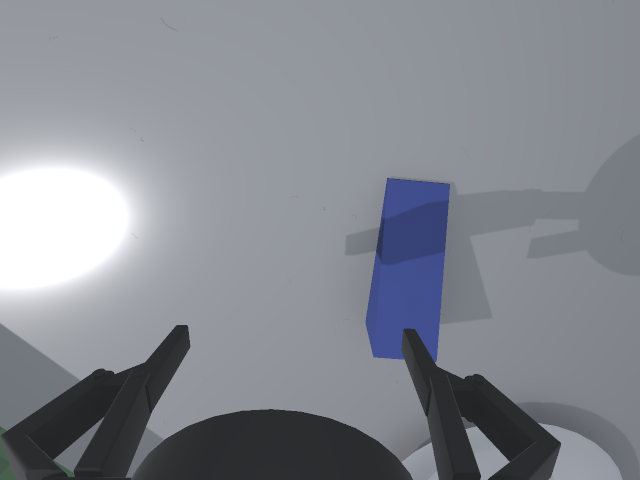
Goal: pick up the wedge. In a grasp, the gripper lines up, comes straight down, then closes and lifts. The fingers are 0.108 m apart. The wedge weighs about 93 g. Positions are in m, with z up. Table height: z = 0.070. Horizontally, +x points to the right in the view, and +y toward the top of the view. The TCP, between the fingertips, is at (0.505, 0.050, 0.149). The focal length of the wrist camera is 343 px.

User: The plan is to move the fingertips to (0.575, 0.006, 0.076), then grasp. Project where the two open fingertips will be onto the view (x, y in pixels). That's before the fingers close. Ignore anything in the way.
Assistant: (325, 331) and (469, 333)

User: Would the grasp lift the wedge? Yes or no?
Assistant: Yes
